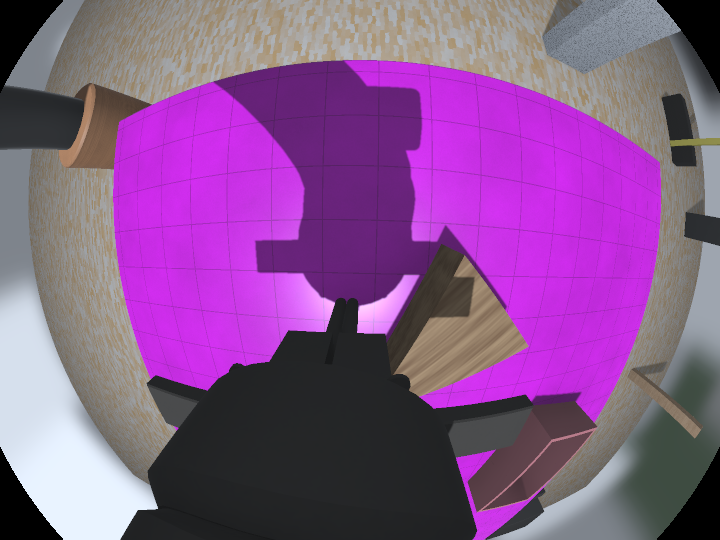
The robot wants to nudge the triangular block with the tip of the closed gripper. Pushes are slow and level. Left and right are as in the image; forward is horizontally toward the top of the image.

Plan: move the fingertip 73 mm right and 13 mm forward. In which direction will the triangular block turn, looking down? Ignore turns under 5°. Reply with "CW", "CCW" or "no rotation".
CW

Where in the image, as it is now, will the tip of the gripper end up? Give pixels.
(473, 288)
